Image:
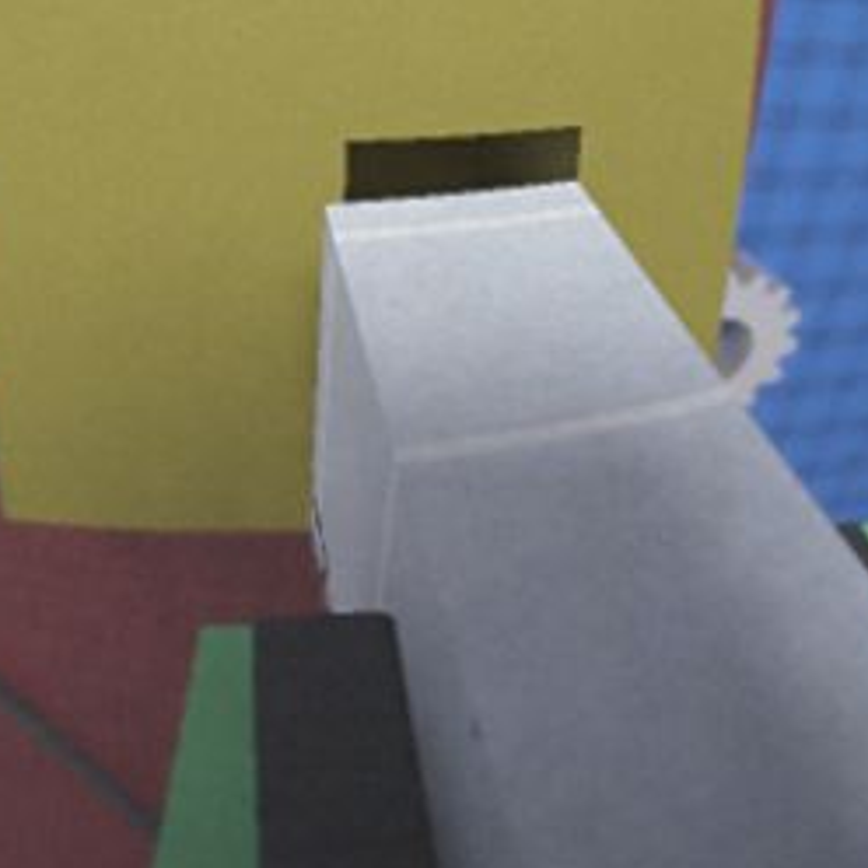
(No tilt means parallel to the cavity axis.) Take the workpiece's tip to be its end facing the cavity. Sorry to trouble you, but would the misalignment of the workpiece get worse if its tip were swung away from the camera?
No

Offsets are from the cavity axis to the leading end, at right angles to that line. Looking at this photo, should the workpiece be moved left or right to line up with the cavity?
It should be moved right.

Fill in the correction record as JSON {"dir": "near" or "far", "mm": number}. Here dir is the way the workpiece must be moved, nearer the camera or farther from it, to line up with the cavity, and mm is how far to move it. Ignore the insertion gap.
{"dir": "far", "mm": 3.2}

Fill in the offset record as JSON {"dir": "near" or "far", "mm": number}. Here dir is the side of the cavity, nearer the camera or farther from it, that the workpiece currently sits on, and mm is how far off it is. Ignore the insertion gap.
{"dir": "near", "mm": 3.2}

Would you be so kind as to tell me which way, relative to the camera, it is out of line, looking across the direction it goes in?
Toward the camera

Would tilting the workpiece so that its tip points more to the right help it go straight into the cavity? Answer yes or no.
yes

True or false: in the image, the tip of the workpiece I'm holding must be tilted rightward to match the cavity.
True

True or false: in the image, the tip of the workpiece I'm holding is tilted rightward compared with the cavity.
False
